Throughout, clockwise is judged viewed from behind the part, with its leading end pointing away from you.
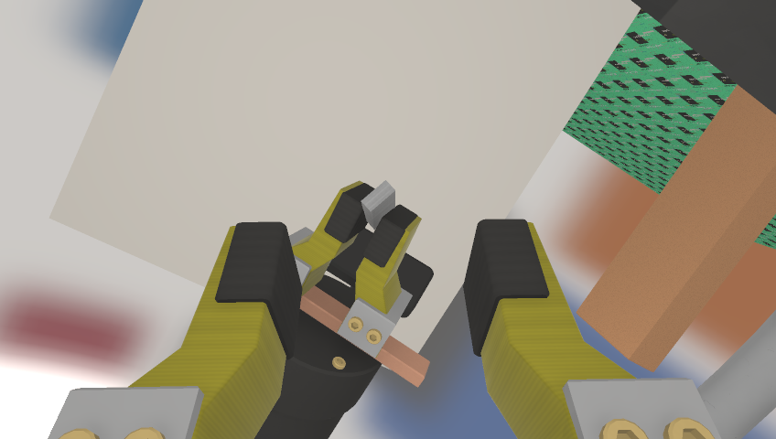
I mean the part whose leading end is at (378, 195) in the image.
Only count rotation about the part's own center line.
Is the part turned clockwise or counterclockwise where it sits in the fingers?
counterclockwise
